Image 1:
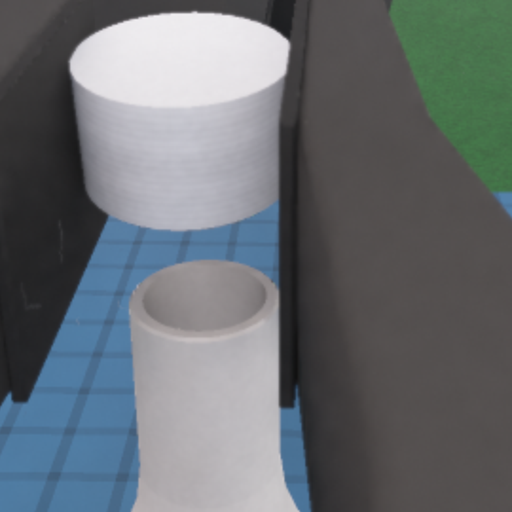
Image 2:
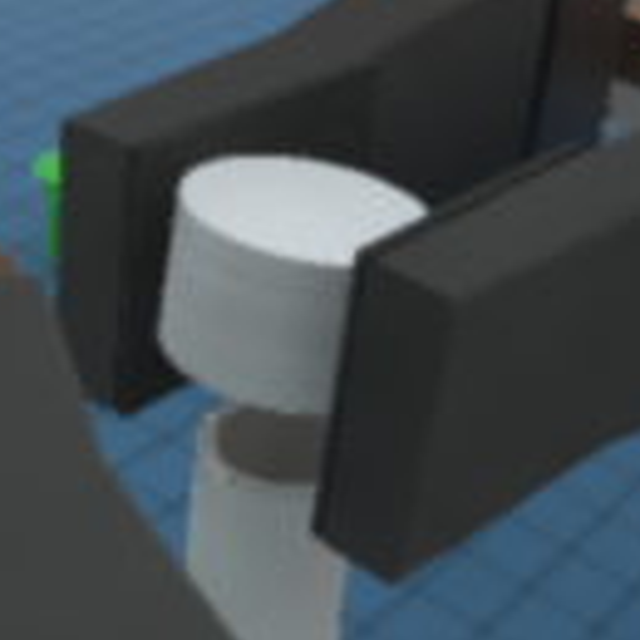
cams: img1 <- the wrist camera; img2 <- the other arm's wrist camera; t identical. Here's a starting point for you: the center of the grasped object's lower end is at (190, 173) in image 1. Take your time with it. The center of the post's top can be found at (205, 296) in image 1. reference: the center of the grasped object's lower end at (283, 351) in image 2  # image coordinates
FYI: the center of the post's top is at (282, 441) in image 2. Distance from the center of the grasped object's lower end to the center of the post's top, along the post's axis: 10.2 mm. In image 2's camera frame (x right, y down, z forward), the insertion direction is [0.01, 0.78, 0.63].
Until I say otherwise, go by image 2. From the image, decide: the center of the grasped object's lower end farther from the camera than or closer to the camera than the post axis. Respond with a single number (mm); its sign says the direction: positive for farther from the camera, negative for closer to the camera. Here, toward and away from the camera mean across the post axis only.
-3.3
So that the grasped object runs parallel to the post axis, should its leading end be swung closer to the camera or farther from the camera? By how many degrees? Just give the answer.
farther, 5°
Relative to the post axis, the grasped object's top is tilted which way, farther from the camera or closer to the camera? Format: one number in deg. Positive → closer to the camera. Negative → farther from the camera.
-5
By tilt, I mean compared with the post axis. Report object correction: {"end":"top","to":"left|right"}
{"end":"top","to":"left"}
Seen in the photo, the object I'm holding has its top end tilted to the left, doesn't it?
No
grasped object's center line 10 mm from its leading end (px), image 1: (183, 67)
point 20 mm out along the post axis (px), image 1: (197, 77)
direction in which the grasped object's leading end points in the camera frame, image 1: [-0.02, 0.87, 0.50]
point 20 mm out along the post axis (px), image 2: (309, 207)
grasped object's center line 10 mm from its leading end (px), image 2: (307, 221)
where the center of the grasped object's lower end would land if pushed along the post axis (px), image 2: (269, 466)
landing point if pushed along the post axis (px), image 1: (194, 277)
